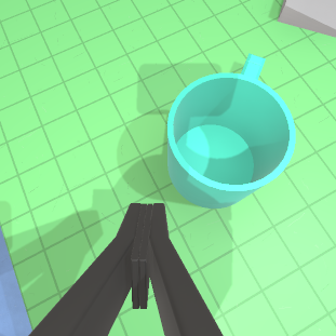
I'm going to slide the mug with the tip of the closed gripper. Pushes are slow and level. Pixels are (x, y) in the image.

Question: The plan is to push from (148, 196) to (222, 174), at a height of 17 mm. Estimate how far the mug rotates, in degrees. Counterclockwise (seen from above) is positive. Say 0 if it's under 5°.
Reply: 27

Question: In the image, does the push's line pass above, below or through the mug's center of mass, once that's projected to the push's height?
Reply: Below it

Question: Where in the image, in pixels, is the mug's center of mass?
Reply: (221, 143)

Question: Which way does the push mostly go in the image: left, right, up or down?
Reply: right
